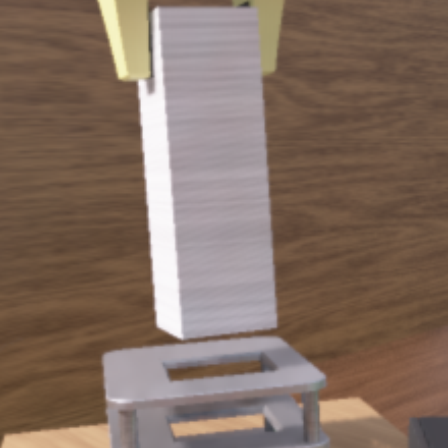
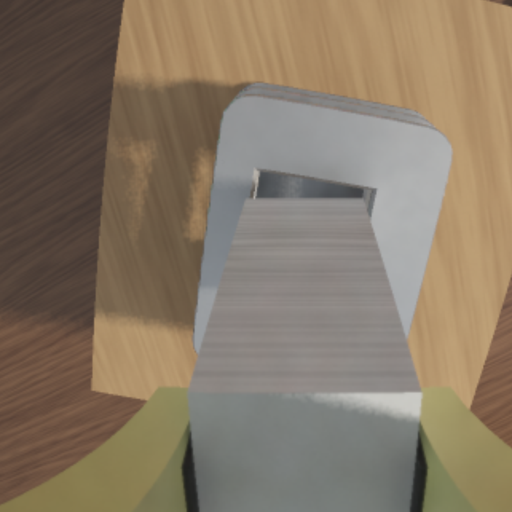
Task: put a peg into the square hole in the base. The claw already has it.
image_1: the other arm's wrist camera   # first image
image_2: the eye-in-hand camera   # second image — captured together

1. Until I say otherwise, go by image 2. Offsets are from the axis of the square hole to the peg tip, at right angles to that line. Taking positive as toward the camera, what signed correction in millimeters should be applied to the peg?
+1.1 mm
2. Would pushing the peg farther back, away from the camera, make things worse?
Yes
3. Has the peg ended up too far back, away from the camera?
Yes
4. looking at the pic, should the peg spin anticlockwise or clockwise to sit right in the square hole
clockwise
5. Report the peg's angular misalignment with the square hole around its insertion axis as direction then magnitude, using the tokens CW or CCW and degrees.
CCW 10
